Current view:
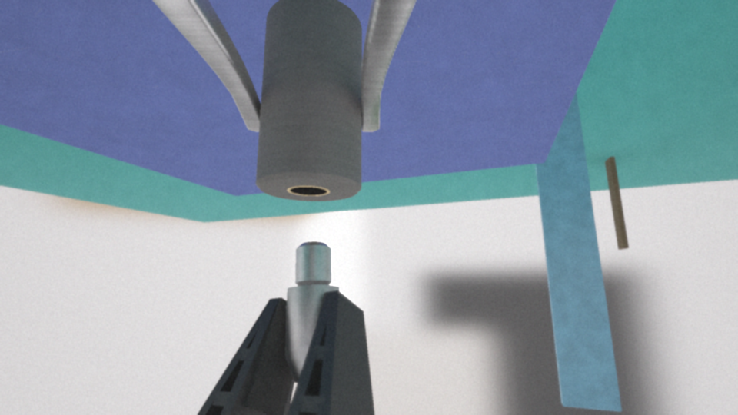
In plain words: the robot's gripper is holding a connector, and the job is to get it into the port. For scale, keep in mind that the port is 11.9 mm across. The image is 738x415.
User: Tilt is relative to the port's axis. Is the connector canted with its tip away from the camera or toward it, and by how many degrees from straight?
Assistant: Tip away from the camera, 9°

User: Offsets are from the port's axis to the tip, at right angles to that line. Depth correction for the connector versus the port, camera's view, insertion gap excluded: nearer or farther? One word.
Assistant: nearer

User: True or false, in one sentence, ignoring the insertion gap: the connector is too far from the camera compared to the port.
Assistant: True, it is too far from the camera.

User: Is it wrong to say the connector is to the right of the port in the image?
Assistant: No

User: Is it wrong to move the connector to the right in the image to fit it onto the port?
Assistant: Yes

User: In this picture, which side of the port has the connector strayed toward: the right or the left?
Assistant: It has strayed toward the right.
